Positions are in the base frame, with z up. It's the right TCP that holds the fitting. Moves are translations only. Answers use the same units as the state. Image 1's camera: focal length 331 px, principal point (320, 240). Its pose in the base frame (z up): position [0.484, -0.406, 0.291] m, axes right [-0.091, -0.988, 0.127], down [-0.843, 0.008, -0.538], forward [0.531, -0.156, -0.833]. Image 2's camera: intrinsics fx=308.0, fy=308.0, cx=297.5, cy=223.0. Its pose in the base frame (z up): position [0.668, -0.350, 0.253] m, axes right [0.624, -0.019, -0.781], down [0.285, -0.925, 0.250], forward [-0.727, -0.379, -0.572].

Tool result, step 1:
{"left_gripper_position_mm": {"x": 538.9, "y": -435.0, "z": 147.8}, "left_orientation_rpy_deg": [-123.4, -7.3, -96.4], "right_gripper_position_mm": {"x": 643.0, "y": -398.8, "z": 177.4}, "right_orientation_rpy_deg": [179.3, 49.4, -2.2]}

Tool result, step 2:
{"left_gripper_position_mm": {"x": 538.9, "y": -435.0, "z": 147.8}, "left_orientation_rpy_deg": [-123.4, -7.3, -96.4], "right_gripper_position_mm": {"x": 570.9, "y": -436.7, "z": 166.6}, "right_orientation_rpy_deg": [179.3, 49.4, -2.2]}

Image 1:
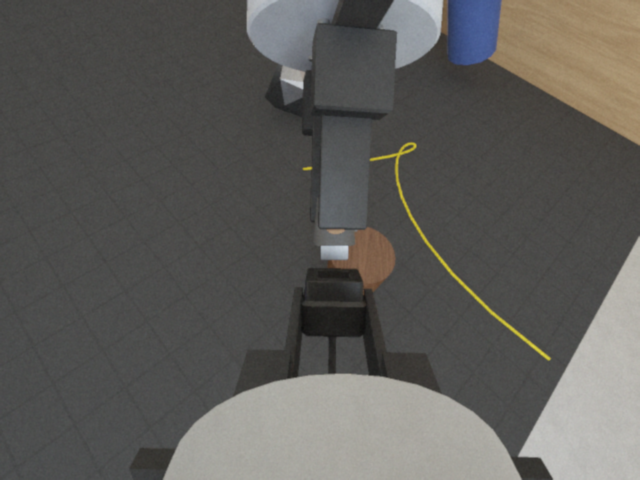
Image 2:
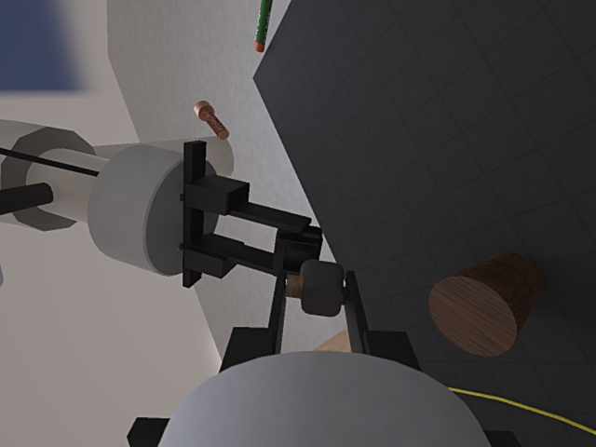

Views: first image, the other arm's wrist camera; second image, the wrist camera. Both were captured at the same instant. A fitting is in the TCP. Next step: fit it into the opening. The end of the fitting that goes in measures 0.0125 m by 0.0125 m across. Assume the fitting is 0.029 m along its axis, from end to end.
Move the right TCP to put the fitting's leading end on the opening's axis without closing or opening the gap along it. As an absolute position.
{"x": 561.9, "y": -434.1, "z": 176.9}
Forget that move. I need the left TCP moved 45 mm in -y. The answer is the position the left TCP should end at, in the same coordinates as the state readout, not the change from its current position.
{"x": 538.9, "y": -480.0, "z": 147.8}
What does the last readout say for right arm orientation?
[179.3, 49.4, -2.2]
